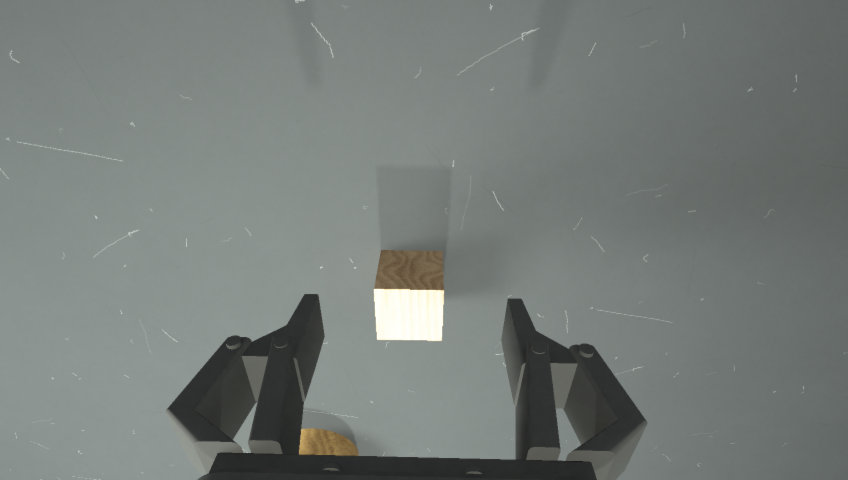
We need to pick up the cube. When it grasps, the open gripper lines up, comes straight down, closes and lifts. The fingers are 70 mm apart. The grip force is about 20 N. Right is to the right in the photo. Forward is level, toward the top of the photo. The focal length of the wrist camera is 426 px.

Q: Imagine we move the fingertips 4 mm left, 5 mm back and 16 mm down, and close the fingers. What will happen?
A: The fingers miss it, and close on air.

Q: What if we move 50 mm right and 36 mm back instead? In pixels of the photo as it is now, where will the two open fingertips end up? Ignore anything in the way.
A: [450, 381] and [613, 384]

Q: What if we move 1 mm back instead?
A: [322, 317] and [503, 321]

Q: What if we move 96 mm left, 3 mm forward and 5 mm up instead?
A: [60, 316] and [247, 320]

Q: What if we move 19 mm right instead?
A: [371, 316] and [554, 321]

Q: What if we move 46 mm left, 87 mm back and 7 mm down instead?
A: [256, 434] and [393, 437]

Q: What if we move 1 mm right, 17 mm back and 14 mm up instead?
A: [321, 374] and [506, 379]
